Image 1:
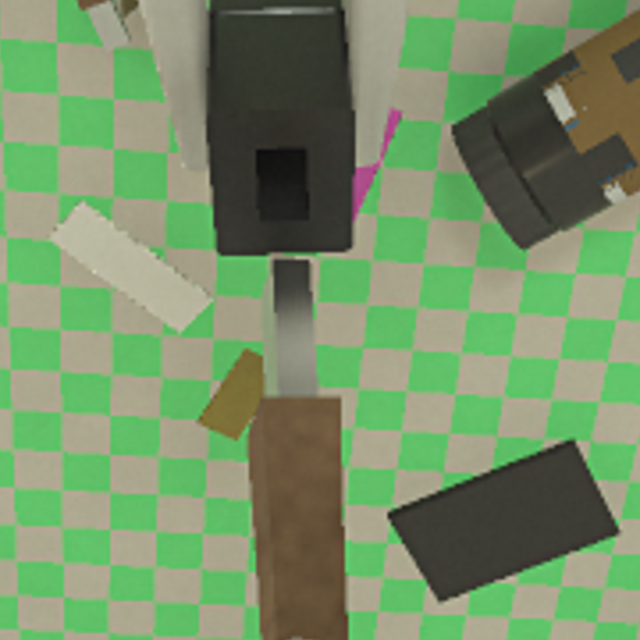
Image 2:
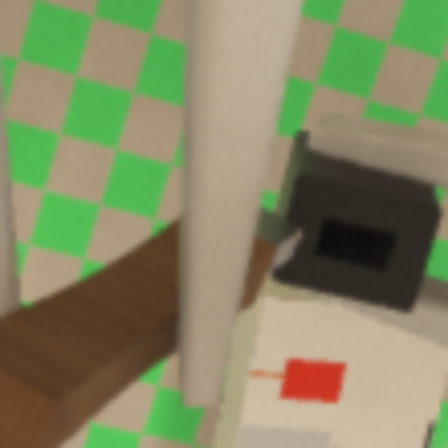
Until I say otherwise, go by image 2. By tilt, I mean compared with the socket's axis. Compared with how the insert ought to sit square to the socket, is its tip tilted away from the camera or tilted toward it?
Away from the camera
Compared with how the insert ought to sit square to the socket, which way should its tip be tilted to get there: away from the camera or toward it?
Toward it
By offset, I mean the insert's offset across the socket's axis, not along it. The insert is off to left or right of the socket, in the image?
Left
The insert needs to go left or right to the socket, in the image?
Right
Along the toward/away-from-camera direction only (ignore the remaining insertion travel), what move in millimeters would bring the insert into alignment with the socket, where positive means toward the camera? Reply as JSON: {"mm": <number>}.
{"mm": -3.3}
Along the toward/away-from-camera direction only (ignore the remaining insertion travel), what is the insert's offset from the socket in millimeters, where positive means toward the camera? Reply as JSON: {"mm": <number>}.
{"mm": 3.3}
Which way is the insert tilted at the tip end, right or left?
Right
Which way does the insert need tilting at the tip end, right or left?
Left
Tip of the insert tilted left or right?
Right
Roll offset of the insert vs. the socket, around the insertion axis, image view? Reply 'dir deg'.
cw 10
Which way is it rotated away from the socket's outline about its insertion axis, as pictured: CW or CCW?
CW
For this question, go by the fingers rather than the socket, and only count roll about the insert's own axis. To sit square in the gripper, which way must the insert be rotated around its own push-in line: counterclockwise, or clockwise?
It must be rotated counterclockwise, by 23 degrees.
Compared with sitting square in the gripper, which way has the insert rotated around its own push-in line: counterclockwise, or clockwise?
It has rotated clockwise, by 23 degrees.
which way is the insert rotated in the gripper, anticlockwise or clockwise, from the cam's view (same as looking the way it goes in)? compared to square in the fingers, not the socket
clockwise
